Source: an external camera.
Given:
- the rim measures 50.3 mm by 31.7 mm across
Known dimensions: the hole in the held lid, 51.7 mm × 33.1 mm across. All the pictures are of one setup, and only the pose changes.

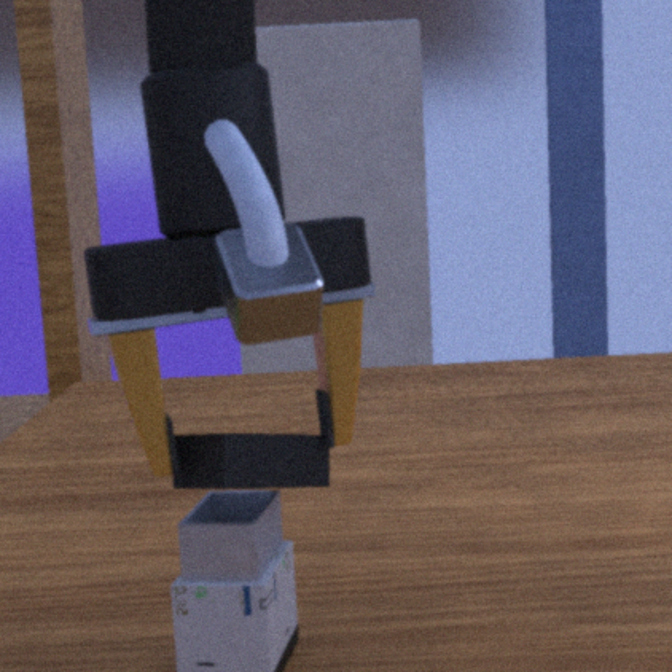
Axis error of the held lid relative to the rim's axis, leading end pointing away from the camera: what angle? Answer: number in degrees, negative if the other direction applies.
-14

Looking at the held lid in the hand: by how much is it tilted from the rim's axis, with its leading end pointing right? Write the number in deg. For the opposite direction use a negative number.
-4

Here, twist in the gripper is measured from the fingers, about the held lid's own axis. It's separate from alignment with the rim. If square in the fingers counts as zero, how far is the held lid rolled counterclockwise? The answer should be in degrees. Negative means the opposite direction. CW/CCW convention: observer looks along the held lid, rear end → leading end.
+28
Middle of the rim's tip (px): [230, 506]
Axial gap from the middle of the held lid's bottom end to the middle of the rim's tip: 8.6 mm

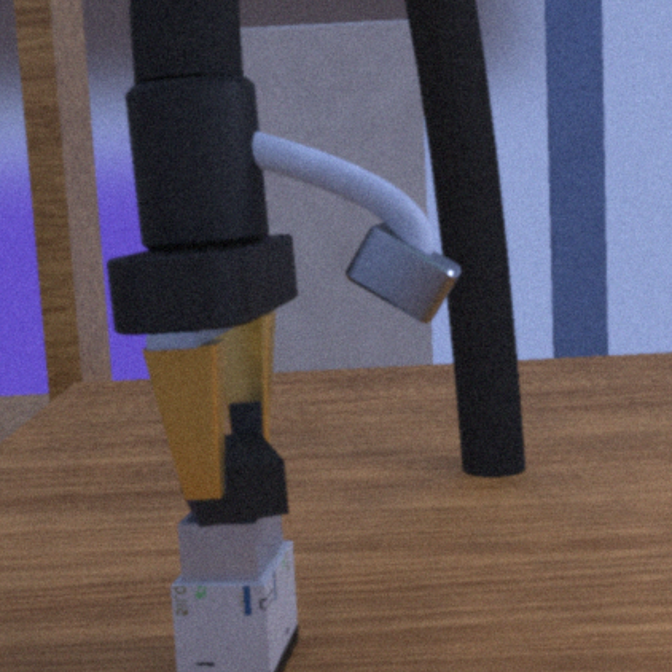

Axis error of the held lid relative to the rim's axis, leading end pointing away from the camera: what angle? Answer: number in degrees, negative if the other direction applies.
+2

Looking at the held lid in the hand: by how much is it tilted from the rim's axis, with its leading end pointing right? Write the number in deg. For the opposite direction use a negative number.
+2

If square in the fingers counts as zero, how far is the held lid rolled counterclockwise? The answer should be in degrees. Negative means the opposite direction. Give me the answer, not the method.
+24
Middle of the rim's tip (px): [230, 506]
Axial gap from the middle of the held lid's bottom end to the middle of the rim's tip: 3.4 mm

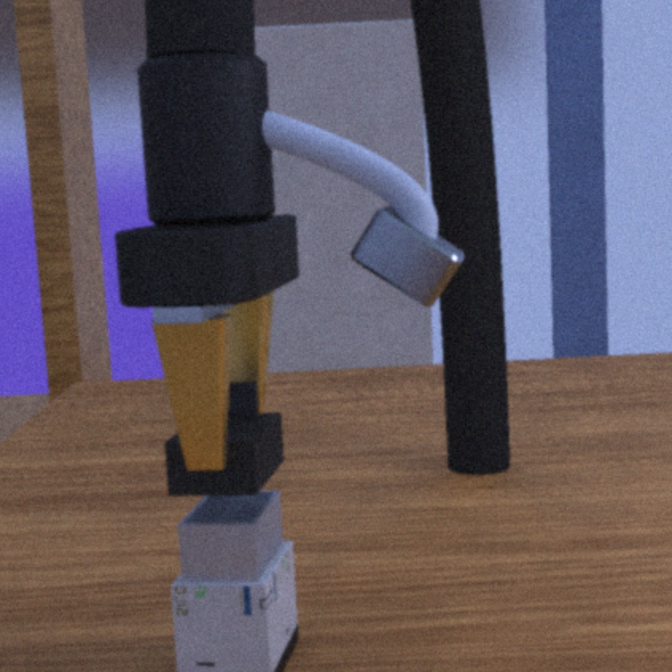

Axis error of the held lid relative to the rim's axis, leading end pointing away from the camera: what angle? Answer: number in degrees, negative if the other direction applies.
0

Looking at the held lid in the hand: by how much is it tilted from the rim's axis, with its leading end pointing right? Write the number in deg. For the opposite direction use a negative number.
0

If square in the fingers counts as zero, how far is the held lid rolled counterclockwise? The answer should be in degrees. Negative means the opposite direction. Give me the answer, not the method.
0
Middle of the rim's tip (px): [230, 506]
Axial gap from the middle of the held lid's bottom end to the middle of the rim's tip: 12.4 mm

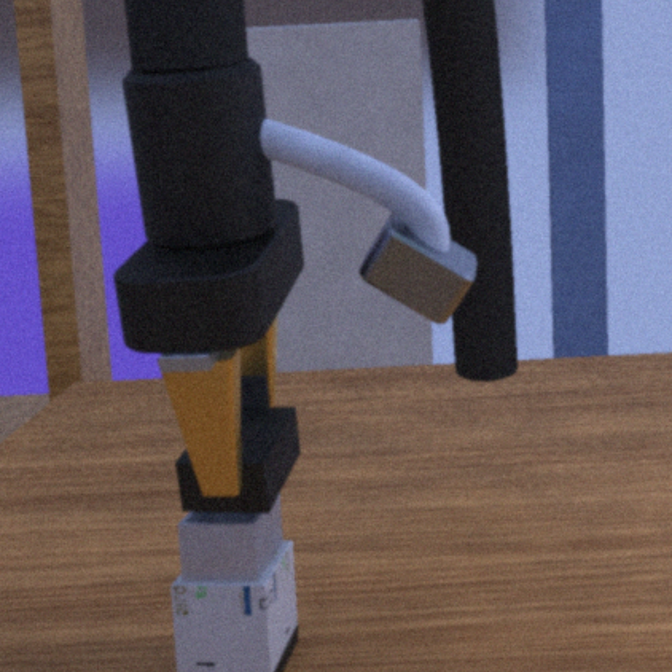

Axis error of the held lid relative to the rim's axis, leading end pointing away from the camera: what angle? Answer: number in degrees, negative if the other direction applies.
+12

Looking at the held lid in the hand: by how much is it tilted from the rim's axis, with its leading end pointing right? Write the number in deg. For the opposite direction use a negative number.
+3

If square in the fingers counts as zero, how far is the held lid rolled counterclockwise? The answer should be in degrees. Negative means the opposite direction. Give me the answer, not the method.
-3
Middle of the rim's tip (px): [230, 506]
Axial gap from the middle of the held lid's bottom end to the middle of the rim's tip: 10.9 mm

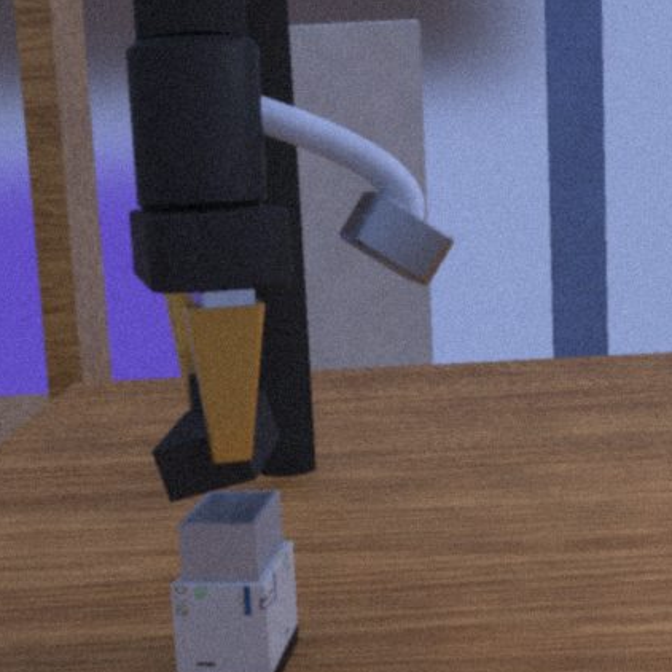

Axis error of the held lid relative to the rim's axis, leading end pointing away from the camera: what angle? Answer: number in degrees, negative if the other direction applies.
+1

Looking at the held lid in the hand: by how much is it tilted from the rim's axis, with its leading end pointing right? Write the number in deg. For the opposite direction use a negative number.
+15

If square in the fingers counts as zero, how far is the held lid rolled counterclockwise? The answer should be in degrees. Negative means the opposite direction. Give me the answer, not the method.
-21
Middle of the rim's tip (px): [230, 506]
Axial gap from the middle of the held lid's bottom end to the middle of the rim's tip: 18.7 mm
